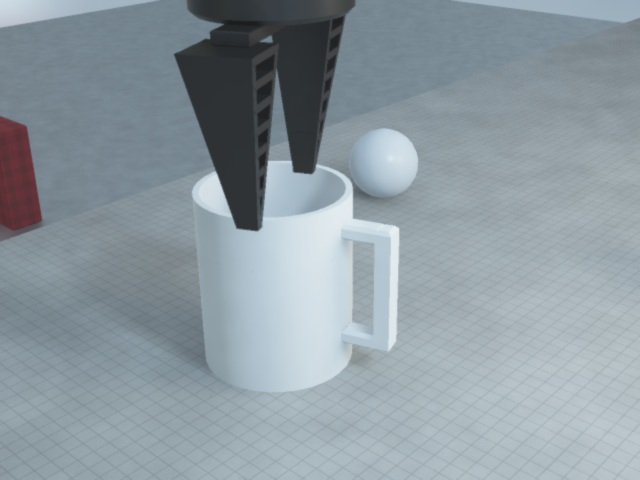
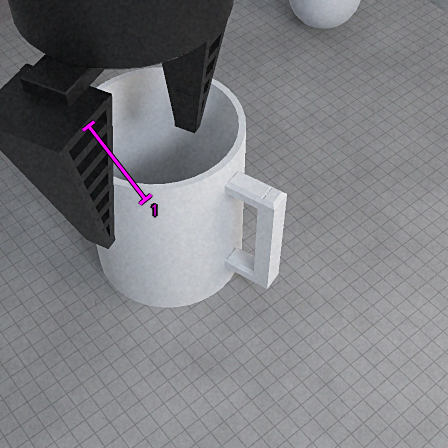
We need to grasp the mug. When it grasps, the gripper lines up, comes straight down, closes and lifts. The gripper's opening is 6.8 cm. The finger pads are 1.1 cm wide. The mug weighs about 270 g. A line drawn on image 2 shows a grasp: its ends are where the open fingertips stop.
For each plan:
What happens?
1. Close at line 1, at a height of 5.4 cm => It's held firmly, and lifts cleanly.
